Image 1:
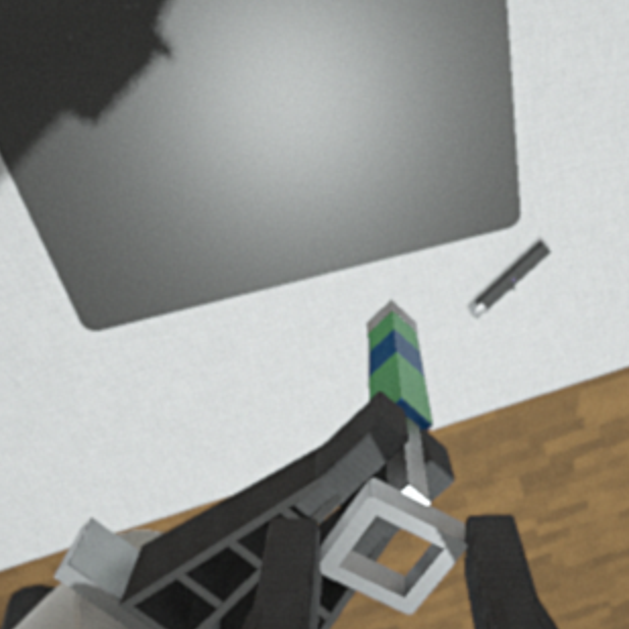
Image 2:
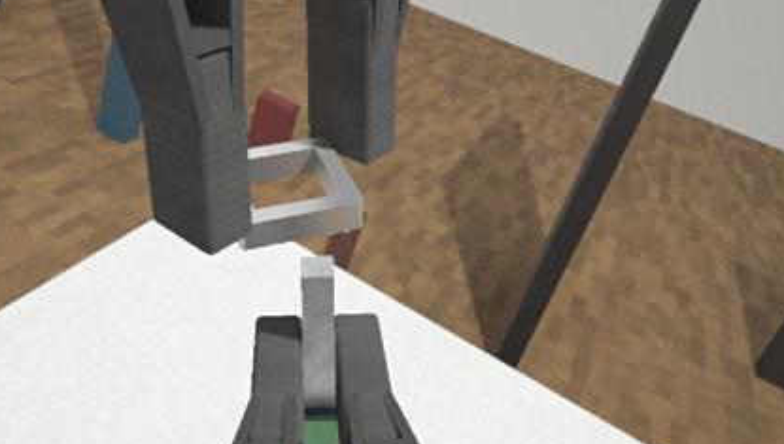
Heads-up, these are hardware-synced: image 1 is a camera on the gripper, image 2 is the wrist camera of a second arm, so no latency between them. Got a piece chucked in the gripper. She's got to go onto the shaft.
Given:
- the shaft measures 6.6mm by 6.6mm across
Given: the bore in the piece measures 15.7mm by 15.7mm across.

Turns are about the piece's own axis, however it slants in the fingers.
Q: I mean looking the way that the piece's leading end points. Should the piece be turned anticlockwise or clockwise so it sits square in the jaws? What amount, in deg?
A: 31° anticlockwise

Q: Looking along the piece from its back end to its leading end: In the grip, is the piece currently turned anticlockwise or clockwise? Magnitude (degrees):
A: 31° clockwise

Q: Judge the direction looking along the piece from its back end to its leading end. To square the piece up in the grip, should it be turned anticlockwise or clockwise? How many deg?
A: 31° anticlockwise

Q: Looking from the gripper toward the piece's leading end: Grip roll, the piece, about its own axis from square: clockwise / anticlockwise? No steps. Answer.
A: Clockwise
